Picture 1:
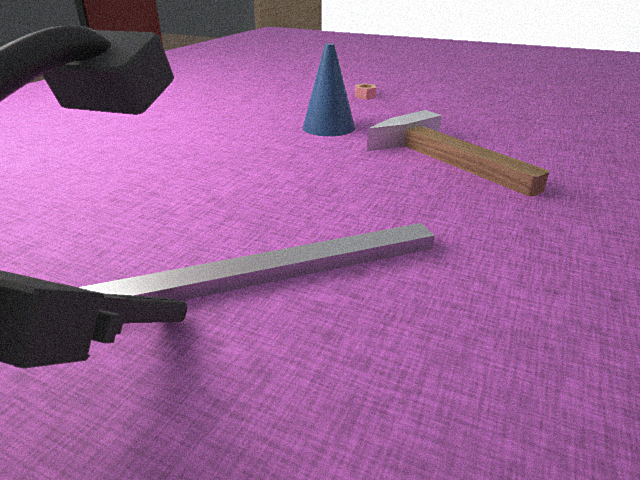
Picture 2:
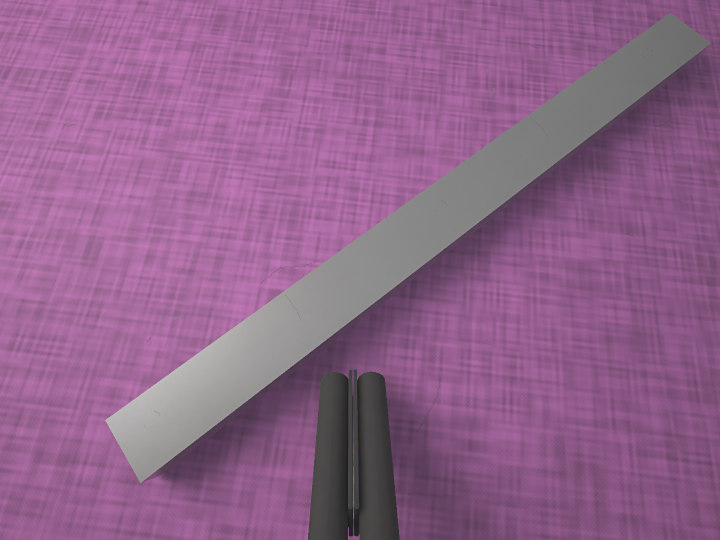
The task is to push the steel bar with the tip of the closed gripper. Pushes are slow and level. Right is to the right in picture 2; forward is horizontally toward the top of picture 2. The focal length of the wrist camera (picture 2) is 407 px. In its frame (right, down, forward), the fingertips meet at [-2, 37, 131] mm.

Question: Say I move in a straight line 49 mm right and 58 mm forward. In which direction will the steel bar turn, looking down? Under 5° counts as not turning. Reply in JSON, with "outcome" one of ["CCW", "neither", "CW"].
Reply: {"outcome": "neither"}

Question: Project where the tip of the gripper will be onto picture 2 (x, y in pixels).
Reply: [487, 220]

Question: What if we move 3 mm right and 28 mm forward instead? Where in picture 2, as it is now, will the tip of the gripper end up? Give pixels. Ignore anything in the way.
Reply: [360, 299]
